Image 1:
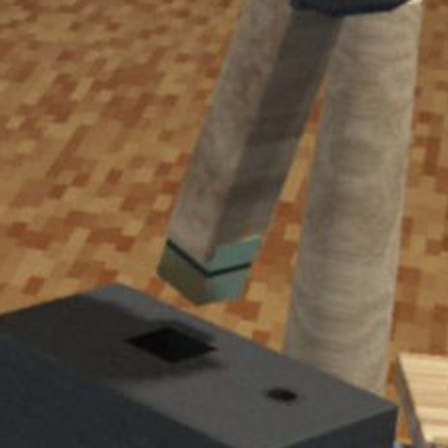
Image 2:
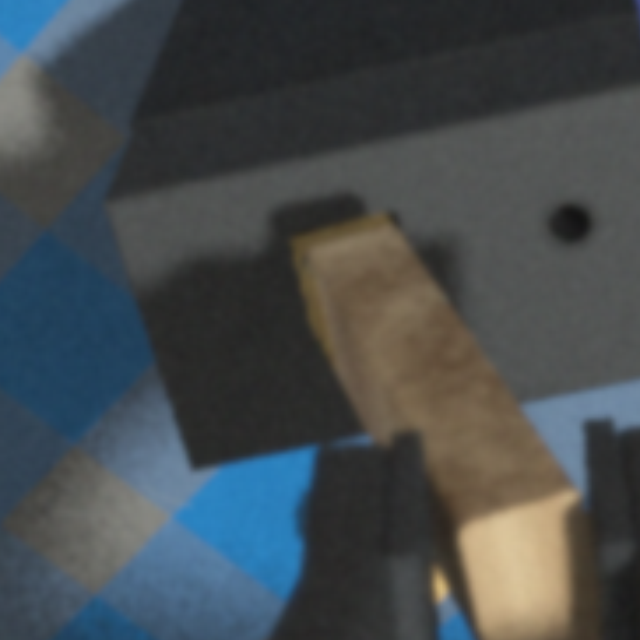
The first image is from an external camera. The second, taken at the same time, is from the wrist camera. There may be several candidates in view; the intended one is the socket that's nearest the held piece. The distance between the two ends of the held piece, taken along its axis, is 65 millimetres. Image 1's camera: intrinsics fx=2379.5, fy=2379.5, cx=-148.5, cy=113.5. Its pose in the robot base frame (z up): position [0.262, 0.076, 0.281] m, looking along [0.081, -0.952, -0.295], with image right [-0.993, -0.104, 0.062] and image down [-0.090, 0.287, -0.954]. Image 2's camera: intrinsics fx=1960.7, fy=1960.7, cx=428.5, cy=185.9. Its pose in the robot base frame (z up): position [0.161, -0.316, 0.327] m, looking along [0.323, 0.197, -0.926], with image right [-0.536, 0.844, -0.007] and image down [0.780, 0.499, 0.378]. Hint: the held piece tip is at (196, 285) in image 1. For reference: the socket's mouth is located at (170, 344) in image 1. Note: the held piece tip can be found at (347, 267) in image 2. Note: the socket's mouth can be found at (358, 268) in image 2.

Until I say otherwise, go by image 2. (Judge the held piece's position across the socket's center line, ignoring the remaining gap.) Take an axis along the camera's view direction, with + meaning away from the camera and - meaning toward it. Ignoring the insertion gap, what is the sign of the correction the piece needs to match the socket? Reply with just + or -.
+
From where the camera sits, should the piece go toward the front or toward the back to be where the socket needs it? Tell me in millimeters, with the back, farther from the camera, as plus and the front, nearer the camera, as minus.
+4.3 mm
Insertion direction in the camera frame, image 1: [-0.06, 0.95, 0.29]
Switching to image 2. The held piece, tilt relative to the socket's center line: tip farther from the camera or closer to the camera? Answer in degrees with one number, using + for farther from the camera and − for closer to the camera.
+5
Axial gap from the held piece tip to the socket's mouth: 9.3 mm
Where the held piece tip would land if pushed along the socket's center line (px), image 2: (351, 231)
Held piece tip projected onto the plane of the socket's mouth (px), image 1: (190, 339)
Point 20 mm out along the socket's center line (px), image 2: (350, 355)
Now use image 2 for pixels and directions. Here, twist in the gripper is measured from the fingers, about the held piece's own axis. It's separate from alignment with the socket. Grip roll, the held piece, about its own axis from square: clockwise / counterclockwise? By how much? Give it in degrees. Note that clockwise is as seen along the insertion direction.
Counterclockwise, 8°
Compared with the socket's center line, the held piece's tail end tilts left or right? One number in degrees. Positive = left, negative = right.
-14
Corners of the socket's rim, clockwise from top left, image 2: (294, 233), (397, 210), (421, 304), (321, 325)
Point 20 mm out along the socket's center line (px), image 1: (183, 225)
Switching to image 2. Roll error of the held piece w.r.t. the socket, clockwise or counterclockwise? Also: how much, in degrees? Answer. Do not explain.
Clockwise, 2°
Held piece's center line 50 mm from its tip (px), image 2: (481, 494)
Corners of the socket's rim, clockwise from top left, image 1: (120, 340), (168, 326), (220, 349), (172, 364)
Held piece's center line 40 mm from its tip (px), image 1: (274, 67)
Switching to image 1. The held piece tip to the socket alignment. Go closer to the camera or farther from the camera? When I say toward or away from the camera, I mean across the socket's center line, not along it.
Closer
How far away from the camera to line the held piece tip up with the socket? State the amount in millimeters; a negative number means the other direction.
-3.1
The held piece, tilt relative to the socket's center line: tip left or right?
Left
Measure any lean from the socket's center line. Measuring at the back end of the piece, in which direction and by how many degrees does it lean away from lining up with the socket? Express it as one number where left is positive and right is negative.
-11°
